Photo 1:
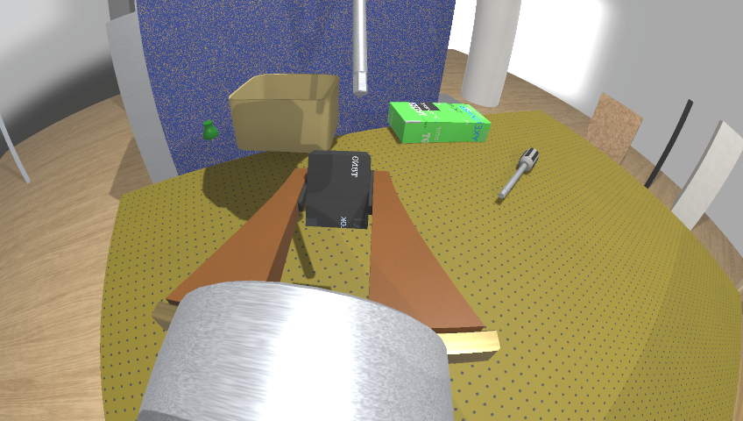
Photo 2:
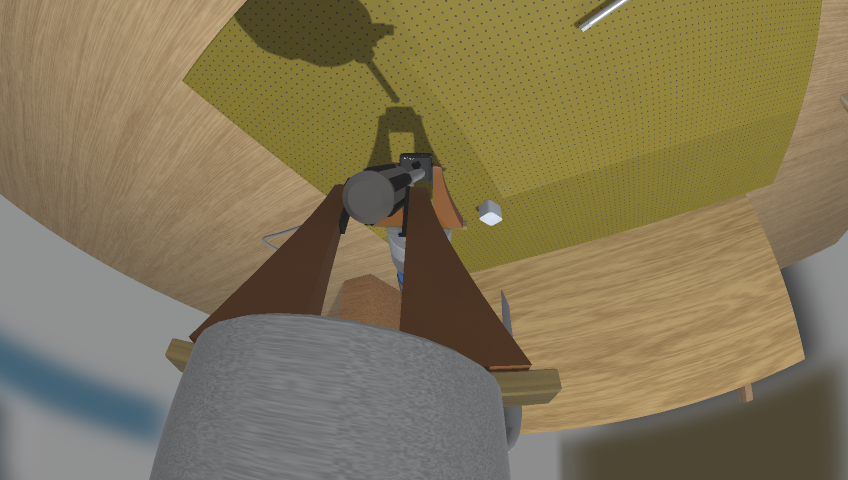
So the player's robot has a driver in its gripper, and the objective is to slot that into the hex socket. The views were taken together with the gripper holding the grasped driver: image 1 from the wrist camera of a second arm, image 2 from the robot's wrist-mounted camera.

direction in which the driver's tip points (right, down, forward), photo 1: [0.03, 1.00, 0.00]
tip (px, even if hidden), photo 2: (420, 173)
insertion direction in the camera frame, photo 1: [-0.05, 1.00, 0.06]
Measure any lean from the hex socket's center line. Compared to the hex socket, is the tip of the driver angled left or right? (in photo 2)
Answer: Right.
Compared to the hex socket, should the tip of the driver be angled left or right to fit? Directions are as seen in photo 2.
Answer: Left.
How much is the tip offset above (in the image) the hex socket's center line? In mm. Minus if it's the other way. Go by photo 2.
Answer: -3
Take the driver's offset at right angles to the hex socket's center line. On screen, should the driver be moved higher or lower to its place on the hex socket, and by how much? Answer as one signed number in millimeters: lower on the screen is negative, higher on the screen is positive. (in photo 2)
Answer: +3 mm
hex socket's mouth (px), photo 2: (416, 164)
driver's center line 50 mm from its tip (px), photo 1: (359, 9)
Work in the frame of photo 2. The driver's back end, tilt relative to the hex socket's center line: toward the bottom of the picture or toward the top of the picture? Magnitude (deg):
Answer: up, 3°
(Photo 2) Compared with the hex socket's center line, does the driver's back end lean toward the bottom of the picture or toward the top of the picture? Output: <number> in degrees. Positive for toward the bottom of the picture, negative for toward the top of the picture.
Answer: -3
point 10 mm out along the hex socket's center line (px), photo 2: (415, 166)
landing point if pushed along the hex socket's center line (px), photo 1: (357, 154)
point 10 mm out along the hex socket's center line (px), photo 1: (346, 132)
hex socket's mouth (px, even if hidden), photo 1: (345, 154)
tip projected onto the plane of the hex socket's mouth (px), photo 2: (423, 168)
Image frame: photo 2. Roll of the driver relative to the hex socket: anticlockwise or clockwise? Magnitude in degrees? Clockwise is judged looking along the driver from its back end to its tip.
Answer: Can't tell exactly from this view: probably between 2° clockwise and 26° anticlockwise. A closer look or another angle would help.
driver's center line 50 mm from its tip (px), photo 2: (408, 178)
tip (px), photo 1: (360, 93)
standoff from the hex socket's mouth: 28 mm
